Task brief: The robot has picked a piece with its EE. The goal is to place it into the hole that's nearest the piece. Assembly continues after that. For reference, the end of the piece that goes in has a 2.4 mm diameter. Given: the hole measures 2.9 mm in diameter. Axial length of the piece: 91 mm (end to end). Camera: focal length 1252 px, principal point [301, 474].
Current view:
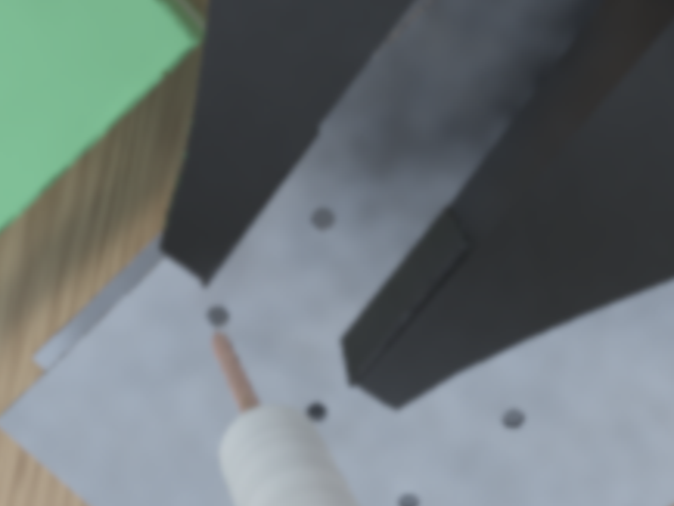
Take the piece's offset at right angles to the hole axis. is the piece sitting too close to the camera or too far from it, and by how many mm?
too far from the camera, 1 mm

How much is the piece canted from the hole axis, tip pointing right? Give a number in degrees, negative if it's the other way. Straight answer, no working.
-13

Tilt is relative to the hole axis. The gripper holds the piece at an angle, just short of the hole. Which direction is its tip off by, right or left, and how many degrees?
Left, 13 degrees

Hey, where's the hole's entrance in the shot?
[217, 316]

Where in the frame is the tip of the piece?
[215, 332]

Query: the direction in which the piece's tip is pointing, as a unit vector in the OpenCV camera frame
[-0.21, -0.44, 0.87]

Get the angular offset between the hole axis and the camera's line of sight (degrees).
20

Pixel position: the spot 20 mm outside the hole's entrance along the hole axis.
[203, 376]

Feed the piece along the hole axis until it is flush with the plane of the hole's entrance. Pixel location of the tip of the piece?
[217, 324]

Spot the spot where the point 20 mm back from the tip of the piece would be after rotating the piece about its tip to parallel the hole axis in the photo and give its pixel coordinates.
[201, 395]

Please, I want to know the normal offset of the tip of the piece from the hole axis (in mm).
1
